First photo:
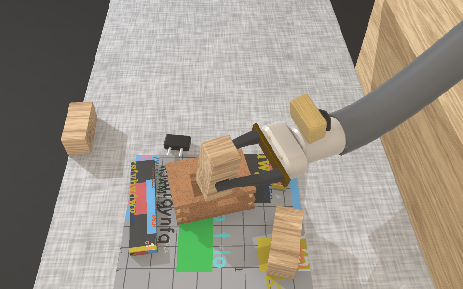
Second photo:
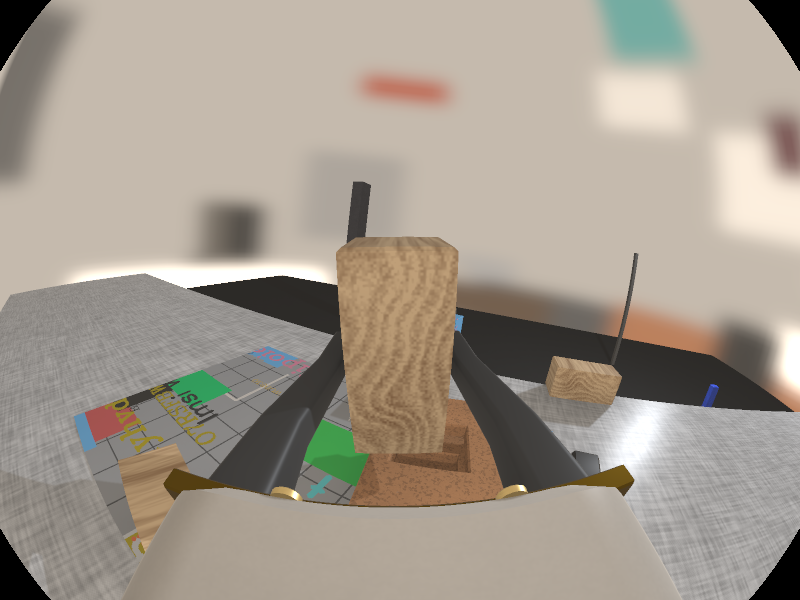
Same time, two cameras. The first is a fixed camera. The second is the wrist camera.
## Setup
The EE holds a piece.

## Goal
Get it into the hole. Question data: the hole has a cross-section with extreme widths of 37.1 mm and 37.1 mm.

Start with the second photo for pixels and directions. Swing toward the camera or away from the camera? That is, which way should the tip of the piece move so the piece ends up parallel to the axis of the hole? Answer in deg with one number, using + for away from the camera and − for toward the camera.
-6.9
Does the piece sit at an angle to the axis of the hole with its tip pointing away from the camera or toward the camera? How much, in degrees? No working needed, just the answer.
Away, 6.9°
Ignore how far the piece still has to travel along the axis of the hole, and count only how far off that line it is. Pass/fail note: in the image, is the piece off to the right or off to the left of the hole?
Off to the left
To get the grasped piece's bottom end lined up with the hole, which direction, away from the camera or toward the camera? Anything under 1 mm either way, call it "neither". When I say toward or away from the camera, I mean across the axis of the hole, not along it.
Away
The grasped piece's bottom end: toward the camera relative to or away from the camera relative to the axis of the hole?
Toward
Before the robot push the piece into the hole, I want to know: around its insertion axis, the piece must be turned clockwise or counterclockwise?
Clockwise
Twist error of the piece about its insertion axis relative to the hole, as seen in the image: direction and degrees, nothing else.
counterclockwise 10.4°
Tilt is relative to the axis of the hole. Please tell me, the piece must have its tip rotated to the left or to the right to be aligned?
To the left.
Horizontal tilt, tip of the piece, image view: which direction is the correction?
Left
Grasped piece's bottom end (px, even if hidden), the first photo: (213, 186)
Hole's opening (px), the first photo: (205, 182)
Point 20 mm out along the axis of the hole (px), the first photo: (205, 173)
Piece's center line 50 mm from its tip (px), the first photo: (217, 166)
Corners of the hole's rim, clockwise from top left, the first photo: (190, 174), (215, 169), (221, 190), (195, 196)
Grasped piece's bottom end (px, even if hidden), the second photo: (398, 427)
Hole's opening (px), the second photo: (432, 442)
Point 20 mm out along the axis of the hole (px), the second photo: (438, 411)
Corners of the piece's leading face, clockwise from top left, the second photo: (365, 405), (431, 404), (438, 452), (358, 452)
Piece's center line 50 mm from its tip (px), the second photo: (397, 332)
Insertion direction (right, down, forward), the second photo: [-0.11, 0.97, 0.20]
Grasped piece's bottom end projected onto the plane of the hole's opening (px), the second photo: (395, 445)
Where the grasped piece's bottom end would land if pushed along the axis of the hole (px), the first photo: (213, 191)
